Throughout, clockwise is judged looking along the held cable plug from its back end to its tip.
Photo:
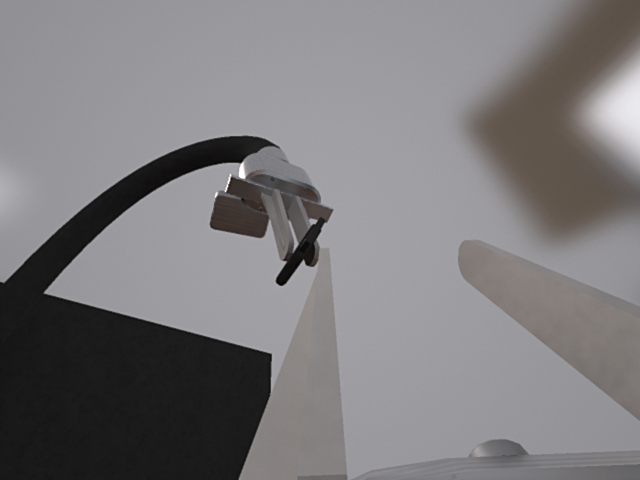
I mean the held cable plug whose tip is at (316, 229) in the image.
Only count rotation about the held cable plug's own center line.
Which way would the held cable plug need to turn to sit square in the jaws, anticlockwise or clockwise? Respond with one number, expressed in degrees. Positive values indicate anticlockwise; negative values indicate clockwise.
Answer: -28

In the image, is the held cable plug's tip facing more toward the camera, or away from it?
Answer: toward
